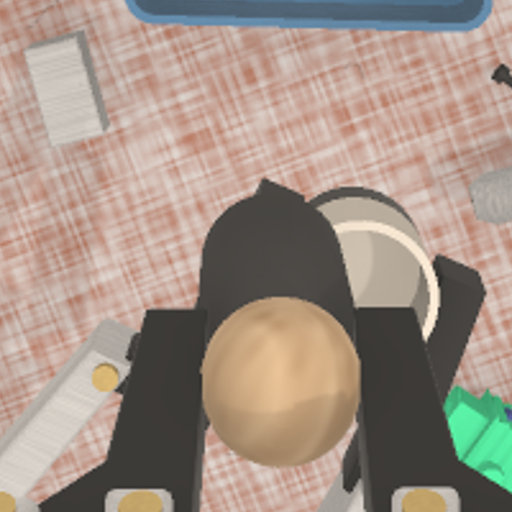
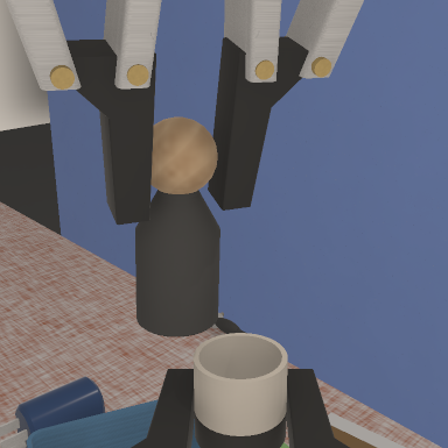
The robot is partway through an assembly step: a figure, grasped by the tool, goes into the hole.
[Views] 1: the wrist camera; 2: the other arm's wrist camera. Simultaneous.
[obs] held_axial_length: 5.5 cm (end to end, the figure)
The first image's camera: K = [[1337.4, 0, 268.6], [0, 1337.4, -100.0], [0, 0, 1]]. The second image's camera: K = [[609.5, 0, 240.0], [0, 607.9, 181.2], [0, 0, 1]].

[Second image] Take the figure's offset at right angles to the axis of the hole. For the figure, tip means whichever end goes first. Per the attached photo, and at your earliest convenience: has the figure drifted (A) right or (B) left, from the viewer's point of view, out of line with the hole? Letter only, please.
B

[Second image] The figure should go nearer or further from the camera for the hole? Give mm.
Nearer, 3 mm.

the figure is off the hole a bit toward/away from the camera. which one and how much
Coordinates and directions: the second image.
away, 3 mm

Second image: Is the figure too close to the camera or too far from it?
Too far

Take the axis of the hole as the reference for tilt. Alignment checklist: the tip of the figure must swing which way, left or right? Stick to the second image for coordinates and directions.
right

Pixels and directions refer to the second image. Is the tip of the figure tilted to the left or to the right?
The tip is tilted to the left.
